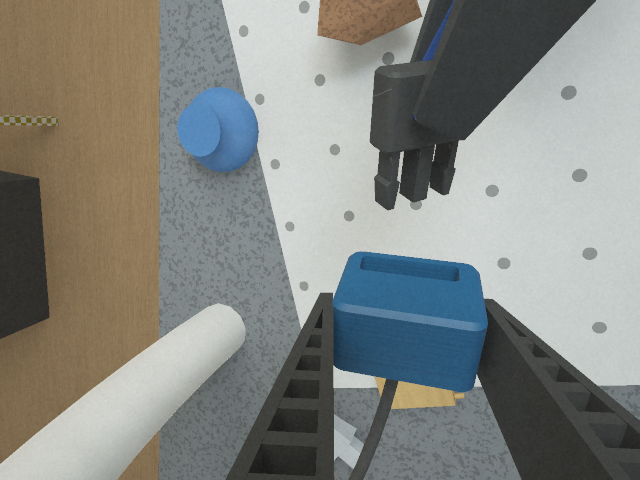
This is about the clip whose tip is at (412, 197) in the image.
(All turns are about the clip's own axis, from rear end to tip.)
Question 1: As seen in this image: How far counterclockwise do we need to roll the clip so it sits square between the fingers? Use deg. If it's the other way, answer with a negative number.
-29
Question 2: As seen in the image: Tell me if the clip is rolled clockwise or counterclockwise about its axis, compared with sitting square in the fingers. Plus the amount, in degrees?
Counterclockwise, 29°
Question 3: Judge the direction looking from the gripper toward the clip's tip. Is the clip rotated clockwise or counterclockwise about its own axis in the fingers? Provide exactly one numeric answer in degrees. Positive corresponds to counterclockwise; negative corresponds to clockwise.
+29
